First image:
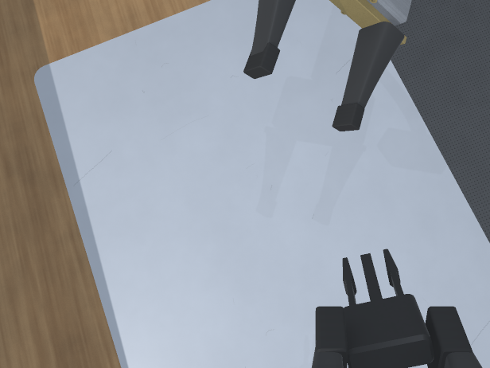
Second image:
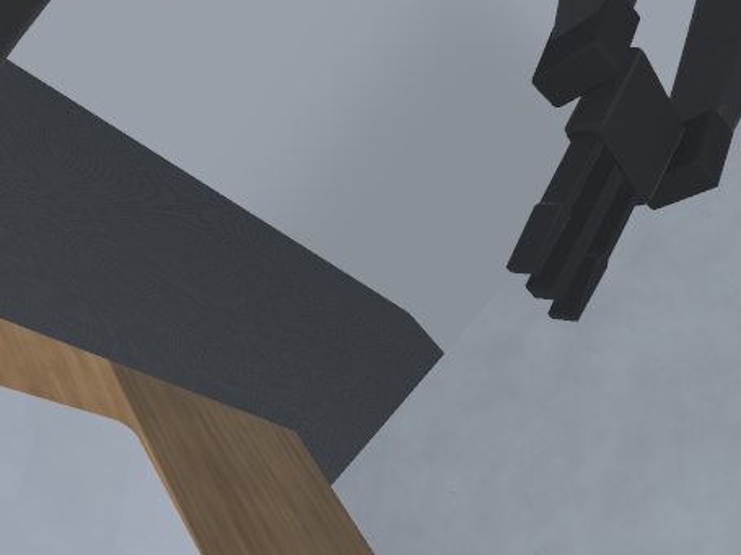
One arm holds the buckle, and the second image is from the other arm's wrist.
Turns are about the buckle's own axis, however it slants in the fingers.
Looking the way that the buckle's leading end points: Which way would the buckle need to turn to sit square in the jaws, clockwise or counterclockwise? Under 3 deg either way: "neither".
clockwise
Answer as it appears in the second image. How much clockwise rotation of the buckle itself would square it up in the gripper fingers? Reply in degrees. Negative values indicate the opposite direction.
-13
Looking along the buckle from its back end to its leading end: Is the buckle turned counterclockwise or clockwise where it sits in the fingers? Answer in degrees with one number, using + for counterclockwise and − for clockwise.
13
